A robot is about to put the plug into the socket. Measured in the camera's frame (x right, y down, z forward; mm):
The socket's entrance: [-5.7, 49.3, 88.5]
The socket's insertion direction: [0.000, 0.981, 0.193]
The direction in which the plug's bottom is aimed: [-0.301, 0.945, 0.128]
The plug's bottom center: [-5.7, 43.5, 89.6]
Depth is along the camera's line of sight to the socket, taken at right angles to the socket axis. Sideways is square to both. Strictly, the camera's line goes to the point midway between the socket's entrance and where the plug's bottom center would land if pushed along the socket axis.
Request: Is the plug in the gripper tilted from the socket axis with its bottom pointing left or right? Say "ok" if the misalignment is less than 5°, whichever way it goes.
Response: Left
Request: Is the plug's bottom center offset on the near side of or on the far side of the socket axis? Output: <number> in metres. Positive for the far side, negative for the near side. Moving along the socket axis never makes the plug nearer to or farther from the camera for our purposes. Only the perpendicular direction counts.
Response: 0.002
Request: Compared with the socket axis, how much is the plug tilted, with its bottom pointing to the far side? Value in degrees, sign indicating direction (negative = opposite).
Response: -2
